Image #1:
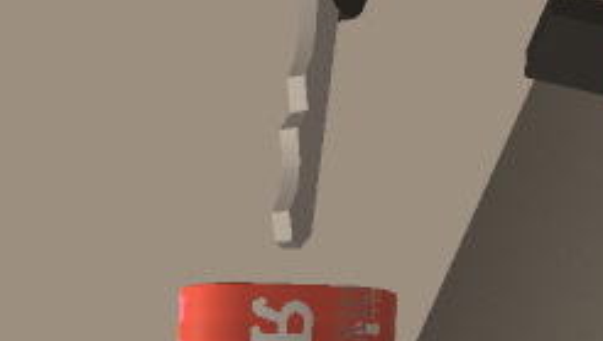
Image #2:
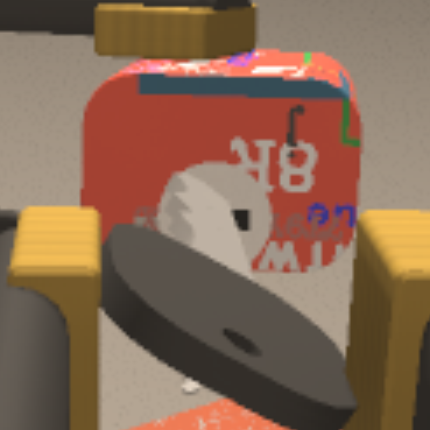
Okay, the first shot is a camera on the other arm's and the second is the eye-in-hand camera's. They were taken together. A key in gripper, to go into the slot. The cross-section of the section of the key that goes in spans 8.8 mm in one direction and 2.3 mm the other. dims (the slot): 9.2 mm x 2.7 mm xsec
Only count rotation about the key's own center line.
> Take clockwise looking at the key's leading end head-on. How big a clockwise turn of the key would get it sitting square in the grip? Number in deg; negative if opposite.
29

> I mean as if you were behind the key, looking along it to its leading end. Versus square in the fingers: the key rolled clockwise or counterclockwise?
Clockwise

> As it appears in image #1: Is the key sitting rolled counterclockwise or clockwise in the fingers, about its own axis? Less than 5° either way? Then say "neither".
Counterclockwise
